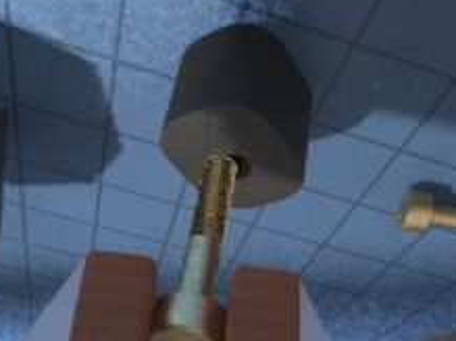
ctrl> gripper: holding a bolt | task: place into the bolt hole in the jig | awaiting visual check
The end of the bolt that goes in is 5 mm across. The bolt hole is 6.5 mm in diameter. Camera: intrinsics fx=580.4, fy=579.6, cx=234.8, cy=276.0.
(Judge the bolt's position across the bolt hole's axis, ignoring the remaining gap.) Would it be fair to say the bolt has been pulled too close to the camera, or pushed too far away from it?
pulled

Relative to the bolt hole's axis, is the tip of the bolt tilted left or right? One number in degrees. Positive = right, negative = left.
0.4

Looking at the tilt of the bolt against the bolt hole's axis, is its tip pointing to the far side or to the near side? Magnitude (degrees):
Far side, 1.7°
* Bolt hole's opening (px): x=233, y=167
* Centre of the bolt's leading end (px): x=221, y=165
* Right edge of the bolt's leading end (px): x=237, y=169
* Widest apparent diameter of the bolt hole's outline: 37 px
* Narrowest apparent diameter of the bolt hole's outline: 24 px
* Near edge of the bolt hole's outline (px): x=236, y=155
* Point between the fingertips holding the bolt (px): x=192, y=286
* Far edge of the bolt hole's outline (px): x=231, y=178
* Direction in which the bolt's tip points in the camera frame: [0.14, -0.84, 0.52]
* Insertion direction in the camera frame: [0.14, -0.86, 0.50]
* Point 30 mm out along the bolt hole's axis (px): x=206, y=320
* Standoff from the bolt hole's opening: 10.3 mm
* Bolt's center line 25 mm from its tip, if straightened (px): x=192, y=316
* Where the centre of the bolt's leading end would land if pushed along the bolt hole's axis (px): x=231, y=115
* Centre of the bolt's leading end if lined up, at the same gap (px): x=225, y=214
